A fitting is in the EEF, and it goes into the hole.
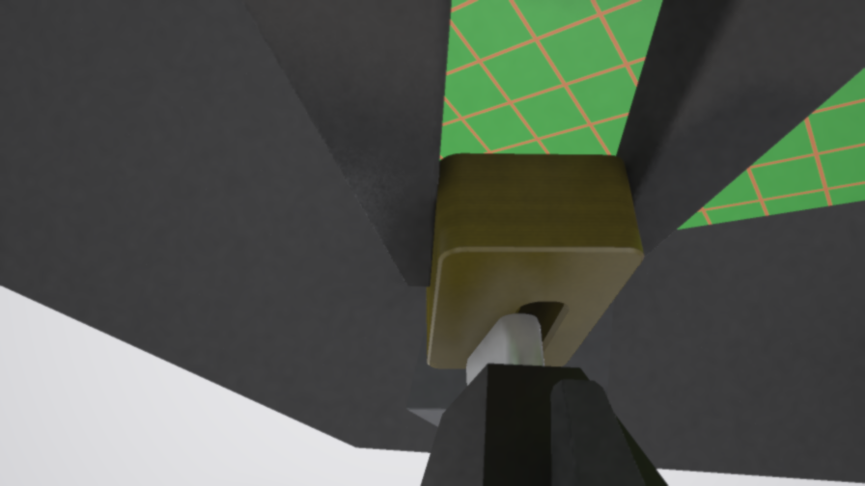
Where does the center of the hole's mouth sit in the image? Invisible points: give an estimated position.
[530, 334]
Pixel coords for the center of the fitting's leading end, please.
[499, 341]
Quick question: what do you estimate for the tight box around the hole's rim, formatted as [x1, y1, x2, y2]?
[502, 303, 563, 359]
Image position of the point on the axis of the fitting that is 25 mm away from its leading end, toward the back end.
[509, 474]
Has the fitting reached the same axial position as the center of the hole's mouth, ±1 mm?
yes
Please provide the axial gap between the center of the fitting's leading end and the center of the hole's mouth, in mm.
0.2 mm
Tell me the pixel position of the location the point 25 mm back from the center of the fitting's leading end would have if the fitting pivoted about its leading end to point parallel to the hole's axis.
[509, 474]
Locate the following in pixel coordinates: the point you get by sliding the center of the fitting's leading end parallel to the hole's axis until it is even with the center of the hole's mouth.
[499, 340]
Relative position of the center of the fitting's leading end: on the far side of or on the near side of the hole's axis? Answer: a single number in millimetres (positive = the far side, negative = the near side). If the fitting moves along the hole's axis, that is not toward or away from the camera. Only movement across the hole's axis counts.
+2.2
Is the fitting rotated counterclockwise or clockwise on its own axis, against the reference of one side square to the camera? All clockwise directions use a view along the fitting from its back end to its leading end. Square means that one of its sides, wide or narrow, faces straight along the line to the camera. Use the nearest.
clockwise
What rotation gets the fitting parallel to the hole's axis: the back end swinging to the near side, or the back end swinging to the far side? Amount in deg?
0.0°
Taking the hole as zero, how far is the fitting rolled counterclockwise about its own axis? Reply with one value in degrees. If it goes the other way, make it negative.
-9.3
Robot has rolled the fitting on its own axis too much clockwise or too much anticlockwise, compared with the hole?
clockwise
